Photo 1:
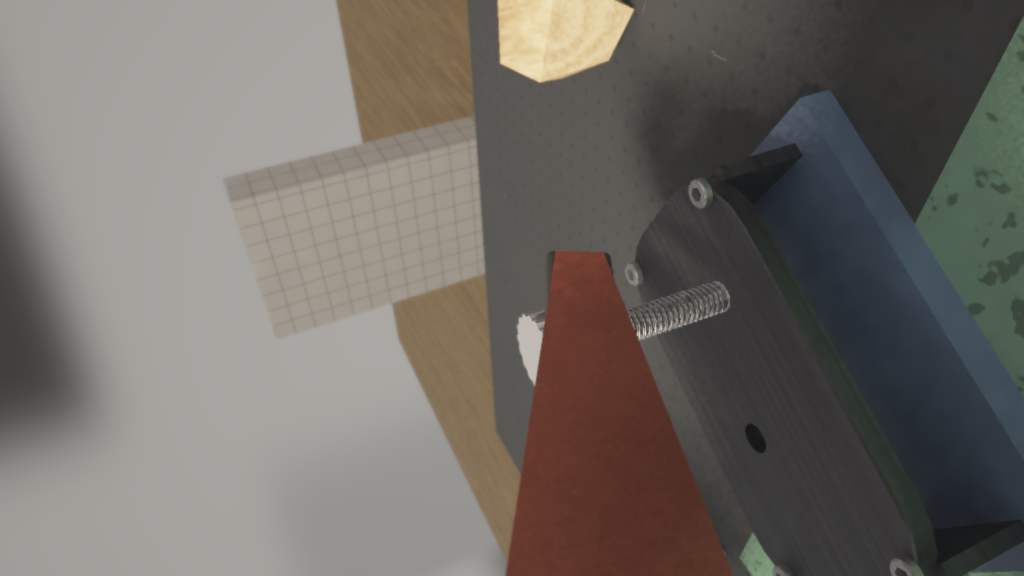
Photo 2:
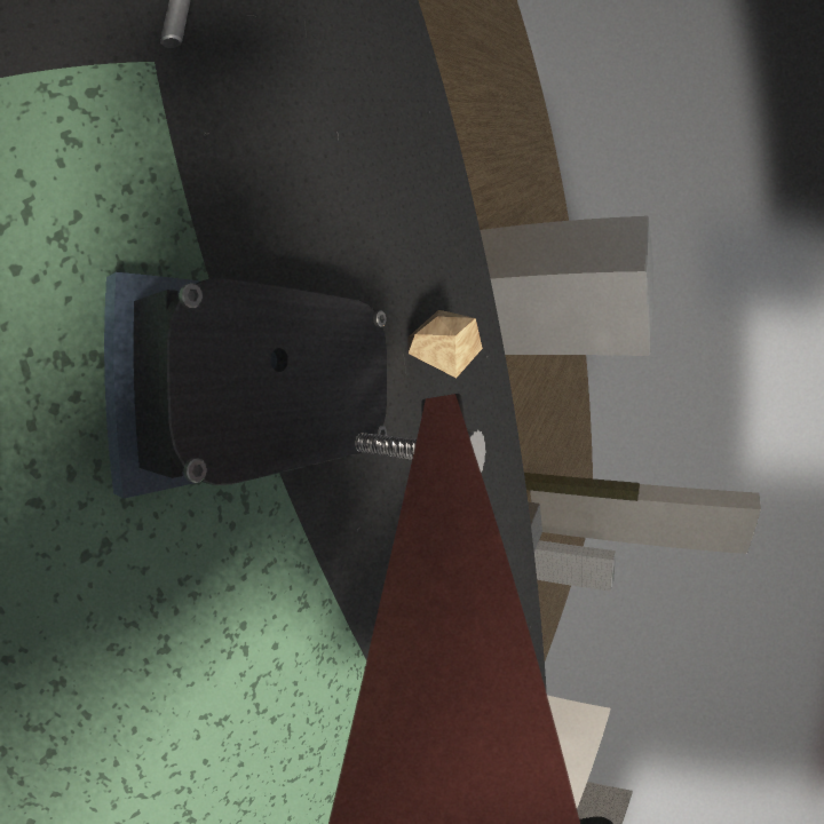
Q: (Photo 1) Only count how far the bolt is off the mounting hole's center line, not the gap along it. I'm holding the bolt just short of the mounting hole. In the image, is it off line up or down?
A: up
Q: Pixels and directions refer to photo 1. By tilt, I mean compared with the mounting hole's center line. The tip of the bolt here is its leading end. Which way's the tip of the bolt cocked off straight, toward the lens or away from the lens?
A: Away
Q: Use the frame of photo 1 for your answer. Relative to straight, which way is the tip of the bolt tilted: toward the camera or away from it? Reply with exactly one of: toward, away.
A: away
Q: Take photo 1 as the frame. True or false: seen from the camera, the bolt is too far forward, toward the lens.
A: True
